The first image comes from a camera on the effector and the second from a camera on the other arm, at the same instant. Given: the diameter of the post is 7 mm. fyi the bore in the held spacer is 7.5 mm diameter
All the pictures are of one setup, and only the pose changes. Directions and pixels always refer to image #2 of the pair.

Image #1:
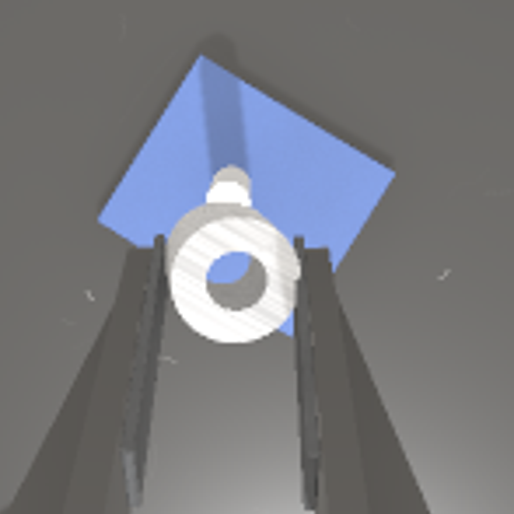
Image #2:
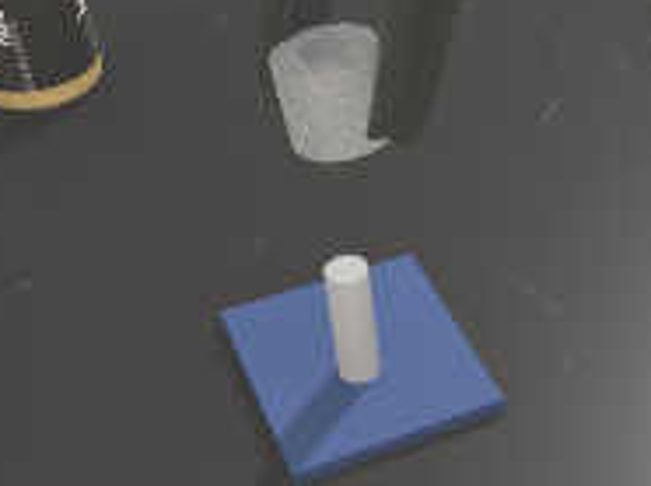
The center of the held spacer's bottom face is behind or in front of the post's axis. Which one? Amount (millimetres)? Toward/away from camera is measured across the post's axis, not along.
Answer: 2.8 mm behind
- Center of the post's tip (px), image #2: (346, 269)

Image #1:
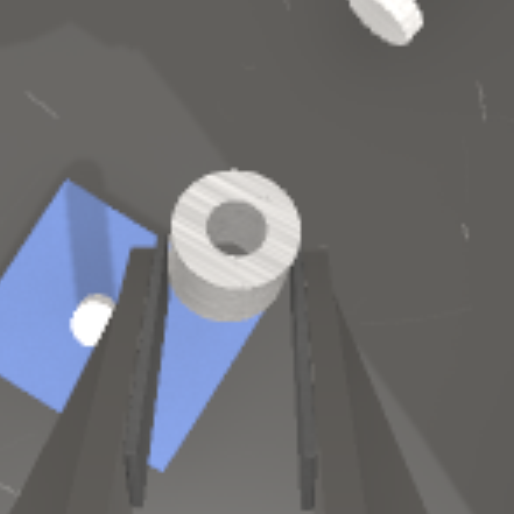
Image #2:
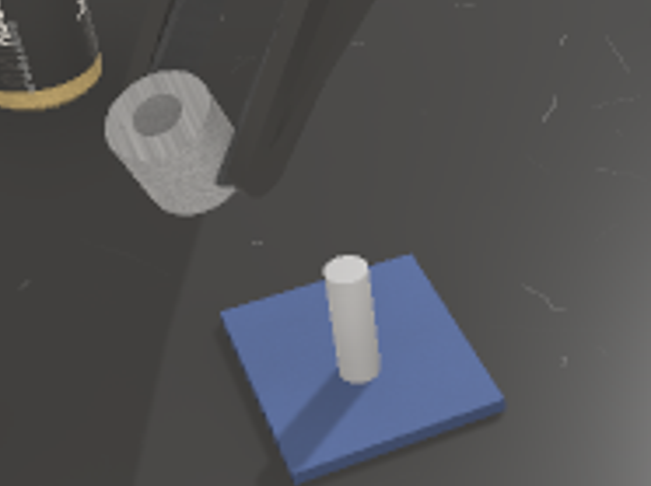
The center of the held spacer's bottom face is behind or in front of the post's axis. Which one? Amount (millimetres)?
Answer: 6.8 mm behind
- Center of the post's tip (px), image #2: (346, 269)

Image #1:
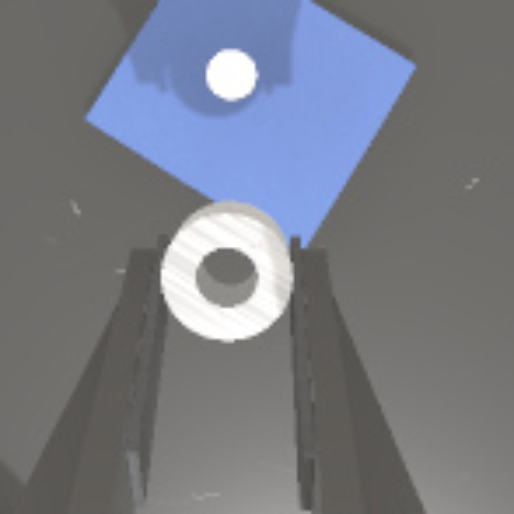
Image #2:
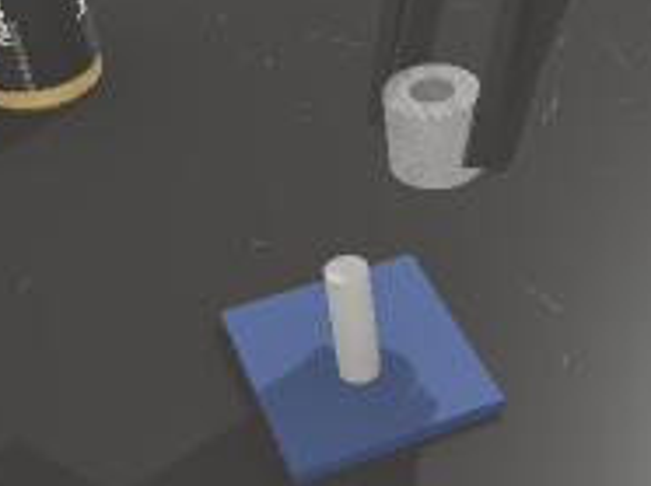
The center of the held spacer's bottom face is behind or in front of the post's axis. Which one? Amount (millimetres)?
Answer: 19.0 mm behind
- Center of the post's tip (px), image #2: (346, 269)

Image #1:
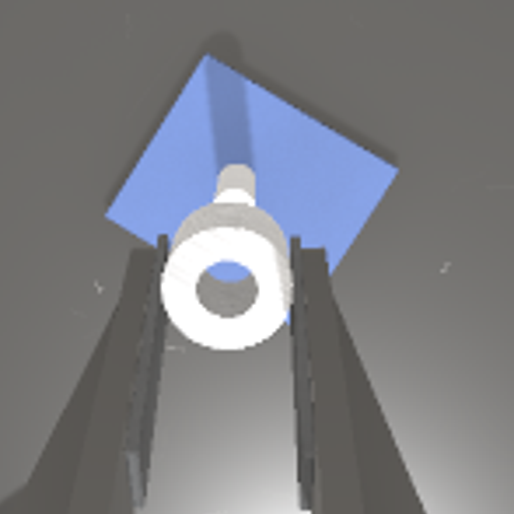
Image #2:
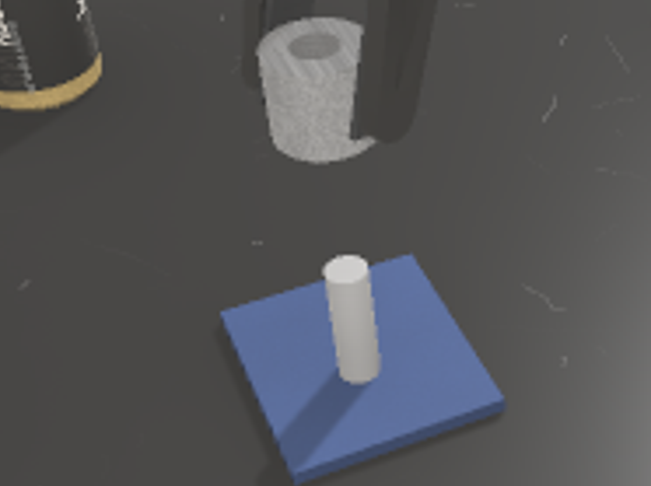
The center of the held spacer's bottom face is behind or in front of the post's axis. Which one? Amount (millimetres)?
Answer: 0.0 mm
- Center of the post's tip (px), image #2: (346, 269)

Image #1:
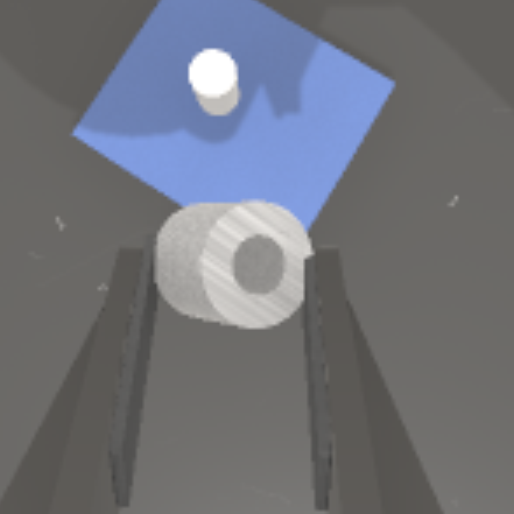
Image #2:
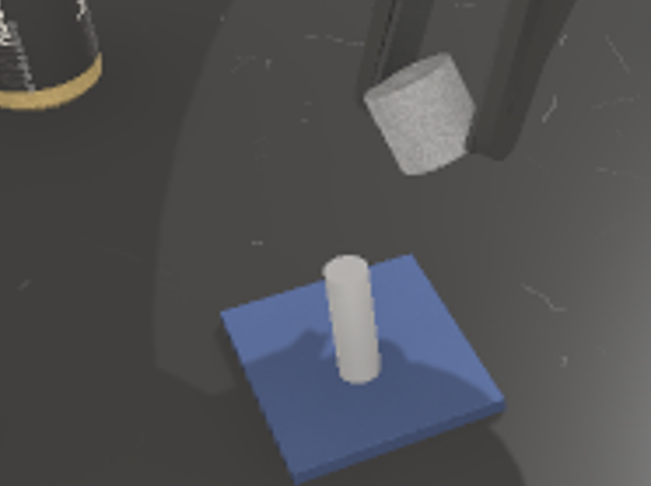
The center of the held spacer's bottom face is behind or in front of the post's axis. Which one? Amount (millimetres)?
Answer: 20.1 mm behind
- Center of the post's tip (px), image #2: (346, 269)
